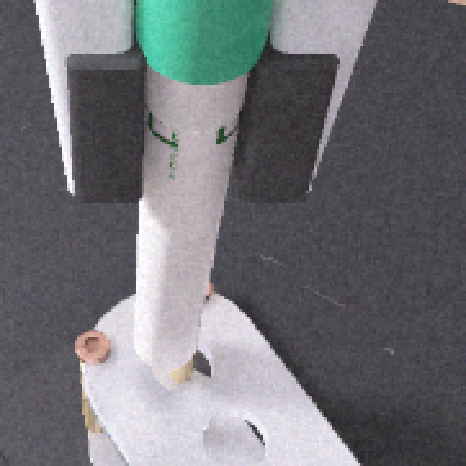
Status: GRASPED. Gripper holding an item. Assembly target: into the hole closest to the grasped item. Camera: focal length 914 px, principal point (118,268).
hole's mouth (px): (182,363)
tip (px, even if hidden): (165,343)
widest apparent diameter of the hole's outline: 63 px
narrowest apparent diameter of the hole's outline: 58 px
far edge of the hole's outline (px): (186,335)
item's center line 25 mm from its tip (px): (173,271)
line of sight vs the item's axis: 24°
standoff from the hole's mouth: 9 mm
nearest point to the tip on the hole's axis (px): (186,342)
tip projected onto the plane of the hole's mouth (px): (162,364)
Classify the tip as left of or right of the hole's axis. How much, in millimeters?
3 mm left
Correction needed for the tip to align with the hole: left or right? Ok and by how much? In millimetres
3 mm right
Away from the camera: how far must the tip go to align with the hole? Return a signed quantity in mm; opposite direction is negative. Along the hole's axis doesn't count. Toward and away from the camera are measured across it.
1
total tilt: 0°
